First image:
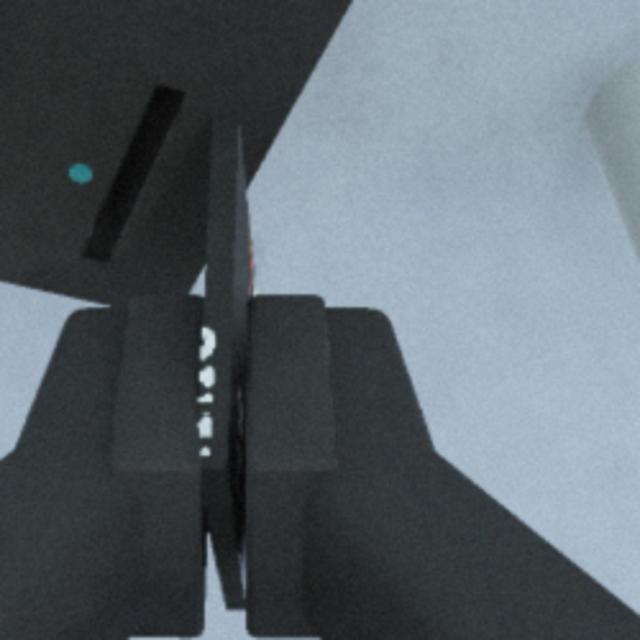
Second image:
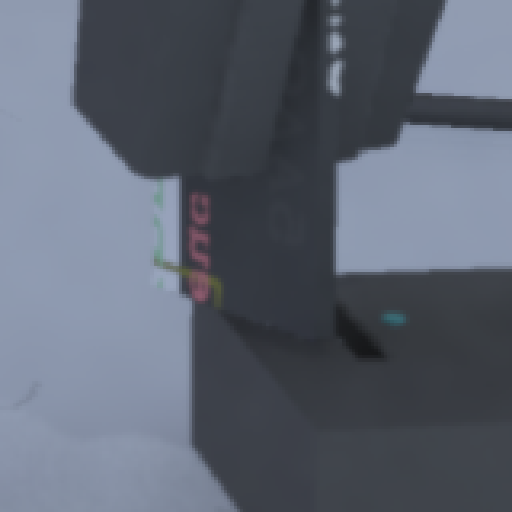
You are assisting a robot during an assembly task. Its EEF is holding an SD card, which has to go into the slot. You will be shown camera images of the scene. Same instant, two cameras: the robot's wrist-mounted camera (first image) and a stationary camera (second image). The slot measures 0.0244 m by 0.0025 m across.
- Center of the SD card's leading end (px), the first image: [236, 212]
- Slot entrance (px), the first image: [129, 183]
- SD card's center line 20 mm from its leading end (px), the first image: [229, 409]
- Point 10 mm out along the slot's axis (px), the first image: [121, 275]
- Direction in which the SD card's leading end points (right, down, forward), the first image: [0.02, -0.78, 0.63]
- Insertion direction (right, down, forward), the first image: [0.02, -0.78, 0.63]
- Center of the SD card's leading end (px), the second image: [241, 312]
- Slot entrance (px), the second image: [343, 323]
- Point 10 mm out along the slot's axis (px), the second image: [346, 208]
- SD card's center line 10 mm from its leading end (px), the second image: [242, 196]
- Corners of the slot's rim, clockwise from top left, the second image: [299, 290], [326, 289], [391, 358], [361, 359]
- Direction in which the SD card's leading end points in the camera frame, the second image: [-0.01, 0.94, 0.35]
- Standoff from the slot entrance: 2 mm
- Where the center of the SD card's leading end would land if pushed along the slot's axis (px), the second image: [241, 332]
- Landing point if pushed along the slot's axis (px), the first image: [237, 197]
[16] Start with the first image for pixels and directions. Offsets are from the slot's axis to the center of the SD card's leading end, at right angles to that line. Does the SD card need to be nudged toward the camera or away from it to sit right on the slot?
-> Toward it
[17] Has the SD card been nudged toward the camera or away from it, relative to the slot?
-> Away from it
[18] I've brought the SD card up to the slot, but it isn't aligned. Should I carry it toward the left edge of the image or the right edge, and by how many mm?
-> The left edge, 9 mm
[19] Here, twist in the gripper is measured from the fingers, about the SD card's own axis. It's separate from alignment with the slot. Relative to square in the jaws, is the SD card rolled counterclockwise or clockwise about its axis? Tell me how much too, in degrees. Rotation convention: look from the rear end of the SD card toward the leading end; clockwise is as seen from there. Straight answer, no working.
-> 3.5° counterclockwise
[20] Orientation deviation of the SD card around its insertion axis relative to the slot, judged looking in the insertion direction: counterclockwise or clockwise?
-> counterclockwise
